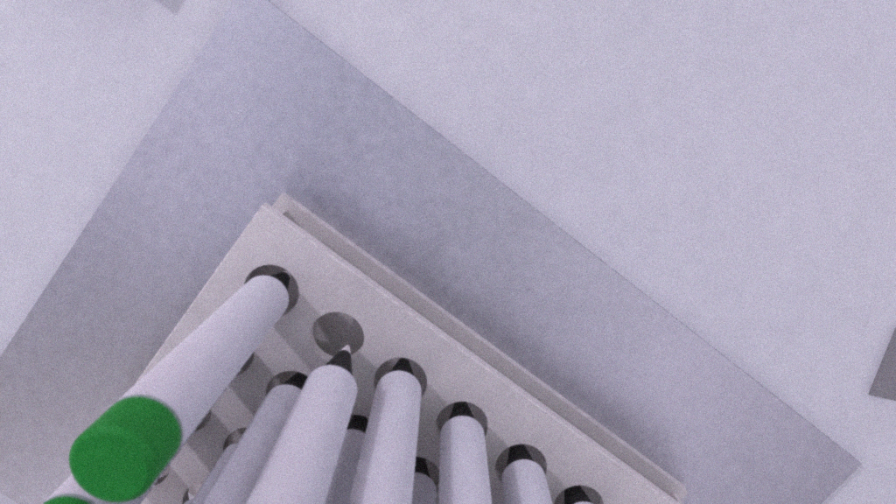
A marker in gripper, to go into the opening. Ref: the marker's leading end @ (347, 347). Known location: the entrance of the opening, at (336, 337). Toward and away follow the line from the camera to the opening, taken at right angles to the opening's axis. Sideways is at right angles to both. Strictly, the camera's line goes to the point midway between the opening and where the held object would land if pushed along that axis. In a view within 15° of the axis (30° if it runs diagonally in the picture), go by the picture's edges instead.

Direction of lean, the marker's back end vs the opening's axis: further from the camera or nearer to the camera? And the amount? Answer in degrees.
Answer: Further, 1 deg
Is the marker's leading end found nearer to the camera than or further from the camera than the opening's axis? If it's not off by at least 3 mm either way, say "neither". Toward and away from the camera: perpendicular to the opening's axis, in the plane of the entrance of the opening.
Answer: neither
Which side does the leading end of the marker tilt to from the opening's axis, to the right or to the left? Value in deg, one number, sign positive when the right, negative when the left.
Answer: 0
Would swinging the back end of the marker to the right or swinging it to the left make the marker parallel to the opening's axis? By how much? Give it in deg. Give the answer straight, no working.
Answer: 0 deg
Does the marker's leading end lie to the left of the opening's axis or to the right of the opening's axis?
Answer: Right
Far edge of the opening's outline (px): (326, 360)
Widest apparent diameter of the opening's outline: 55 px
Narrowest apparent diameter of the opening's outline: 50 px
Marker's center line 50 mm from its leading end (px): (318, 423)
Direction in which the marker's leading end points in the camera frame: [0.00, -0.24, 0.97]
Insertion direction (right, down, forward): [0.00, -0.23, 0.97]
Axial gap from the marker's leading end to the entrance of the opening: 0.002 m
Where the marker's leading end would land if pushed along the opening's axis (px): (348, 344)
